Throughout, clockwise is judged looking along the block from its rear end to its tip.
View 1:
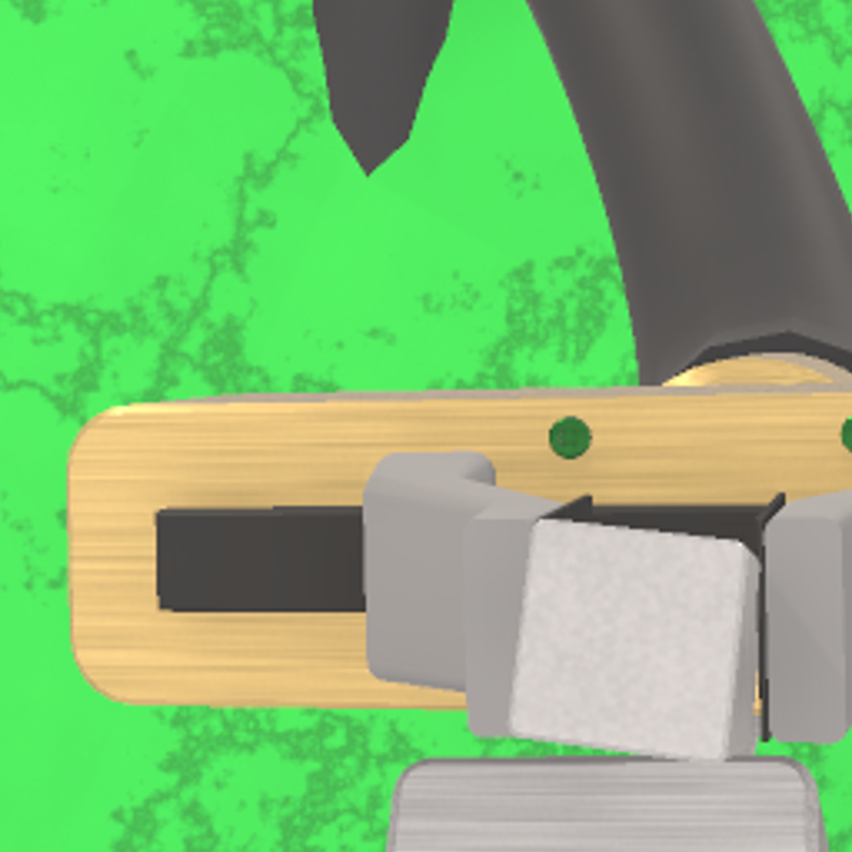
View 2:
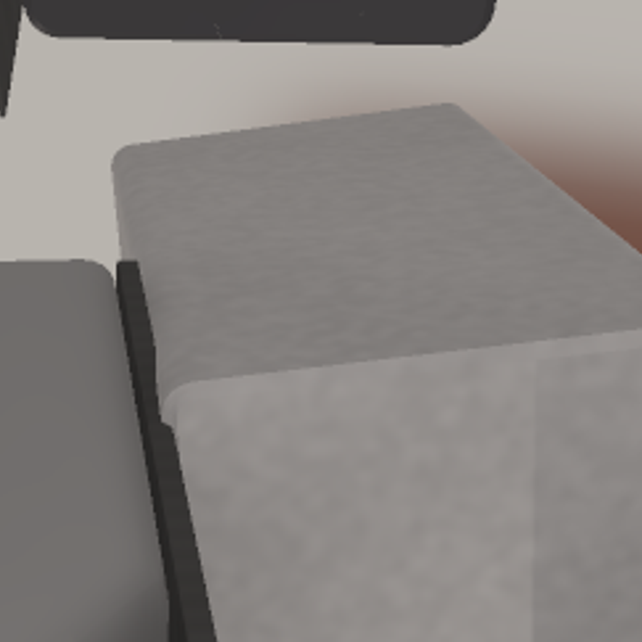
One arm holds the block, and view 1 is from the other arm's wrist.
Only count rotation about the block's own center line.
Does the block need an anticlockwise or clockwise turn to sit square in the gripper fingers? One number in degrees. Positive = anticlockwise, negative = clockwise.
-7

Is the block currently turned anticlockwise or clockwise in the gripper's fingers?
Anticlockwise
